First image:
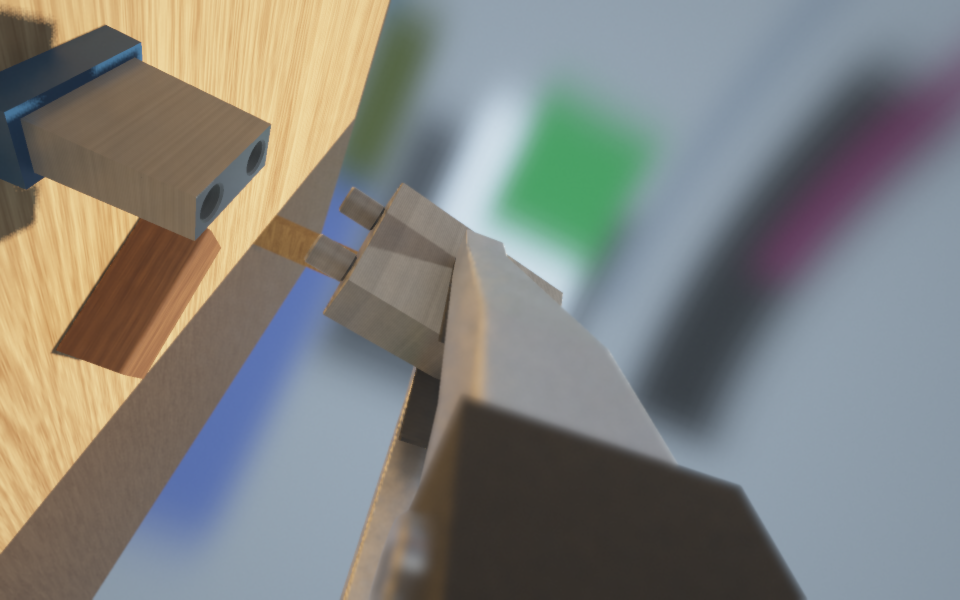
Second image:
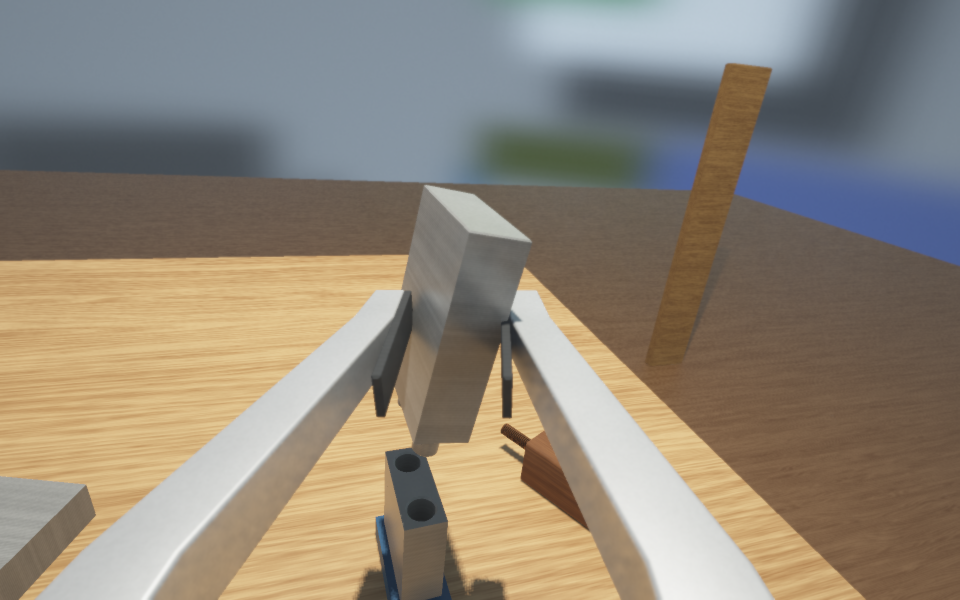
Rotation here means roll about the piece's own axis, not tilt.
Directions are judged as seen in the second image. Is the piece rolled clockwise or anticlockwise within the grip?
anticlockwise
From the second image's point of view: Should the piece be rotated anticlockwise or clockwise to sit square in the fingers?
clockwise
